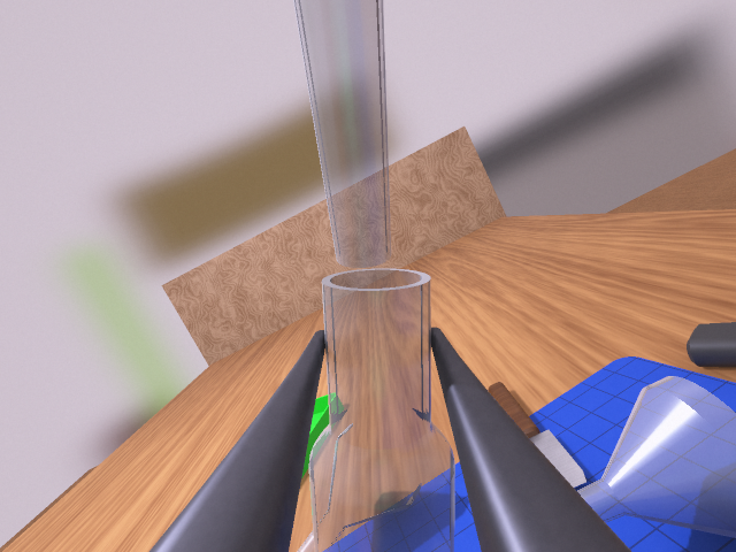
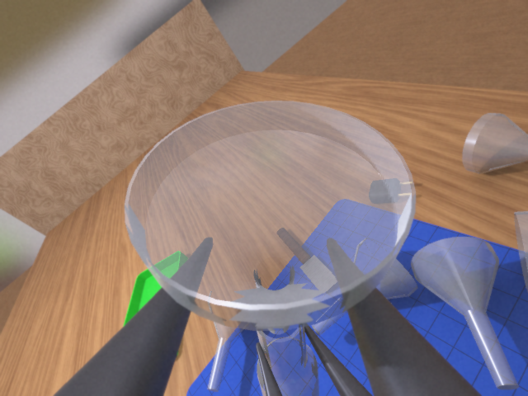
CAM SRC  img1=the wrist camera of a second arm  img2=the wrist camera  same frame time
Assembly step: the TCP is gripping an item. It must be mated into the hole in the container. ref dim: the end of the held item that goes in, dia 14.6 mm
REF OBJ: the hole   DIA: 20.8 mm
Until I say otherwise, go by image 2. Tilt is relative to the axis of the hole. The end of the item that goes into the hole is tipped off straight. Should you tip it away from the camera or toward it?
toward
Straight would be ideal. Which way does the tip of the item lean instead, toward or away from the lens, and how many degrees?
Away from the lens, 15.6°
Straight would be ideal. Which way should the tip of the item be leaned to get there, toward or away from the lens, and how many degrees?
Toward the lens, 15.6°
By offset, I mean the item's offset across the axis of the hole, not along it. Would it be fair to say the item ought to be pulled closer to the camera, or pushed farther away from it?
pushed
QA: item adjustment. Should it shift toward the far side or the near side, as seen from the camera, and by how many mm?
Far side, 5 mm
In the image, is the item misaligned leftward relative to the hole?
Yes
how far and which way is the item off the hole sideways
1 mm left
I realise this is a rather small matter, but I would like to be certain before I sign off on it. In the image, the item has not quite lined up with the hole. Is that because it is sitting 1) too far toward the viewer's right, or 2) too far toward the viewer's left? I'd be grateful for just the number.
2
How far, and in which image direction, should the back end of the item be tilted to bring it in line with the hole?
1.9° to the left
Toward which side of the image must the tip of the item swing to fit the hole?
Right
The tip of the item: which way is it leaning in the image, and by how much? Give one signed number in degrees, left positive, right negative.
1.9°
